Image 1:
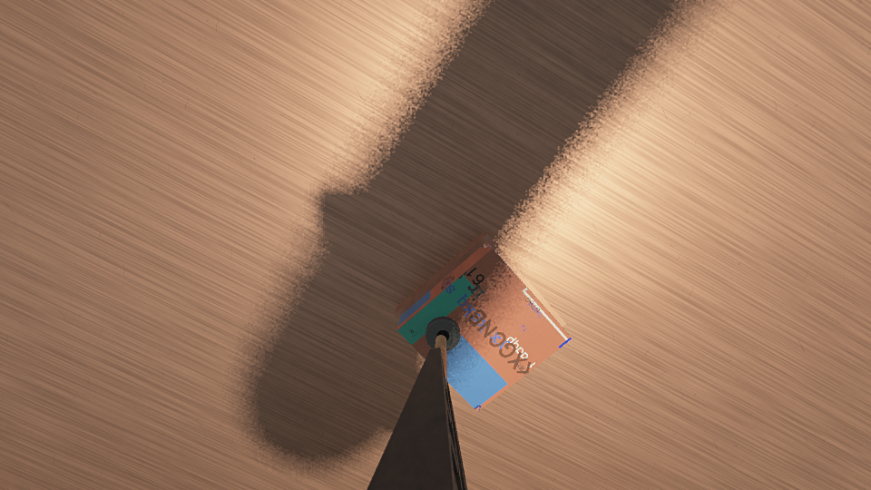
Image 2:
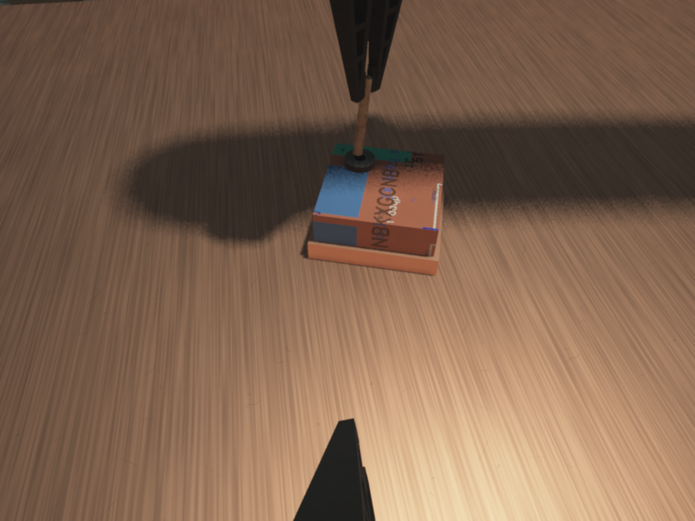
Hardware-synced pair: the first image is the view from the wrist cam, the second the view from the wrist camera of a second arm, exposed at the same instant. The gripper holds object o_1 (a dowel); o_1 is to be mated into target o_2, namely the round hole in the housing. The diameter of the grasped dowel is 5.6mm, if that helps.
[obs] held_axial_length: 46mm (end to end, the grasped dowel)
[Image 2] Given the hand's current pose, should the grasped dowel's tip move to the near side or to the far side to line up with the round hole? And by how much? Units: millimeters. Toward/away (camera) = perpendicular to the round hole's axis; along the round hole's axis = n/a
0 mm
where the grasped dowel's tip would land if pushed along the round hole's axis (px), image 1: [441, 337]
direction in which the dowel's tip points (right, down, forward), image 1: [0.03, -0.08, 1.00]
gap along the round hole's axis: 2 mm
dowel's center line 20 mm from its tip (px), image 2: [361, 122]
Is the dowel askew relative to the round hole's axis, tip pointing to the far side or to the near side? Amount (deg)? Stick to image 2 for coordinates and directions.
near side, 5 degrees
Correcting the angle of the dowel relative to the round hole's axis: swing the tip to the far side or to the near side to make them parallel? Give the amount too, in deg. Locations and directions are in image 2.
far side, 5 degrees
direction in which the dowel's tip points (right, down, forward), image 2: [-0.10, 0.74, 0.67]
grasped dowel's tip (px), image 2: [357, 153]
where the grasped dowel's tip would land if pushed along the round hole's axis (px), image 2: [357, 157]
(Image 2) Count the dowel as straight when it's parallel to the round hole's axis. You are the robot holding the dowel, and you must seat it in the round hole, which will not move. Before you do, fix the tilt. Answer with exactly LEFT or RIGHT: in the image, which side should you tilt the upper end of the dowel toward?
LEFT
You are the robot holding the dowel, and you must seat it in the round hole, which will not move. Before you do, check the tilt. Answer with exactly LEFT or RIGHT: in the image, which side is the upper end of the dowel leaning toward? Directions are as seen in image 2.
RIGHT
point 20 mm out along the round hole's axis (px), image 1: [443, 355]
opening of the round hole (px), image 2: [359, 157]
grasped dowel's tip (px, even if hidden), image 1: [441, 339]
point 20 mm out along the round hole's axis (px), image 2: [360, 128]
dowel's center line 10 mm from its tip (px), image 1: [440, 347]
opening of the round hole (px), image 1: [442, 336]
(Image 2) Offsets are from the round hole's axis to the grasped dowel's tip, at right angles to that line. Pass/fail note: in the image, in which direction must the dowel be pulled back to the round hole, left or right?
Right
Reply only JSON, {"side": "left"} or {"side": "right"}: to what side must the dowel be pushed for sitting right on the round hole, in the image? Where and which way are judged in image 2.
{"side": "right"}
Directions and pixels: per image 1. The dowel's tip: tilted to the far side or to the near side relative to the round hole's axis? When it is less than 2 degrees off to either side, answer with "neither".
far side
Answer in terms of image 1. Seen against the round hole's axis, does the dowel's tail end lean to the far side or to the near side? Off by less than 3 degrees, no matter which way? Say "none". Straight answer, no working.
near side
